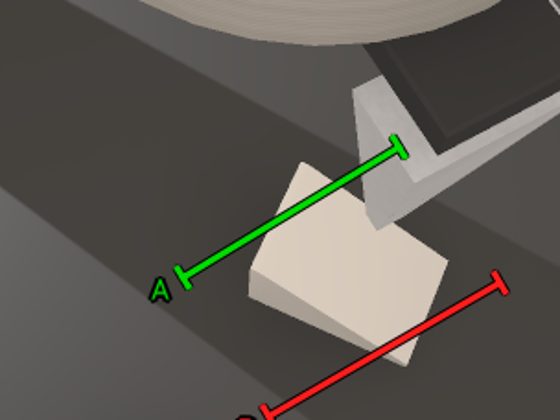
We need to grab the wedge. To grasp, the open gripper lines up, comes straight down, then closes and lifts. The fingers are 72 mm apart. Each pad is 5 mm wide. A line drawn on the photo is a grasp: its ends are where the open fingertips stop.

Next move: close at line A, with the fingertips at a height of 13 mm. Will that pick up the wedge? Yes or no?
No
